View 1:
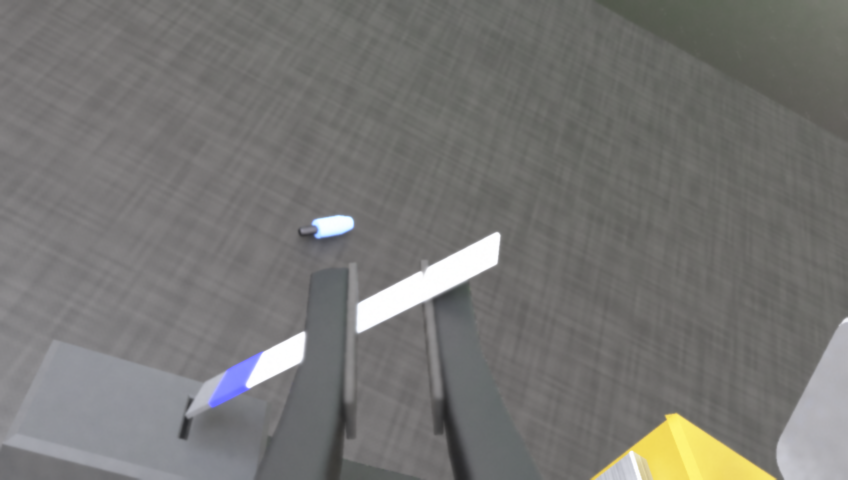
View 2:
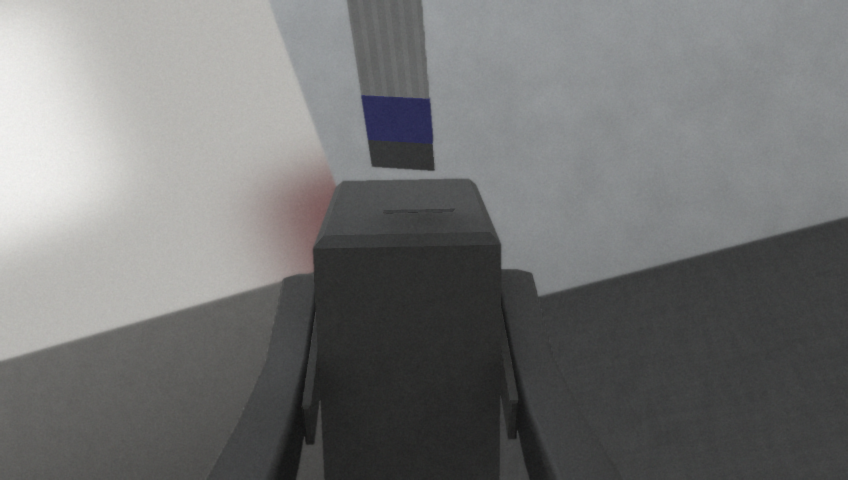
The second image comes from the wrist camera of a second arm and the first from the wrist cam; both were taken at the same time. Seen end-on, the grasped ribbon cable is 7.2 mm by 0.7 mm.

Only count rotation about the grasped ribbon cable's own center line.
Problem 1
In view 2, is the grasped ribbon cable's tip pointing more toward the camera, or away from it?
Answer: Away

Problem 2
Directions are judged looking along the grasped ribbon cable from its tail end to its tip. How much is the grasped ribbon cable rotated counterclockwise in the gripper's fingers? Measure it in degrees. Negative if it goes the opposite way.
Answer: -19

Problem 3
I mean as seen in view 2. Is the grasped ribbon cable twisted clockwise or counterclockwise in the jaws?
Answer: Clockwise

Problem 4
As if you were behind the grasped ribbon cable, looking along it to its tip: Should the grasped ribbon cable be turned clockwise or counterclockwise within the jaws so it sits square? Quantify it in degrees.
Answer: Counterclockwise, 19°
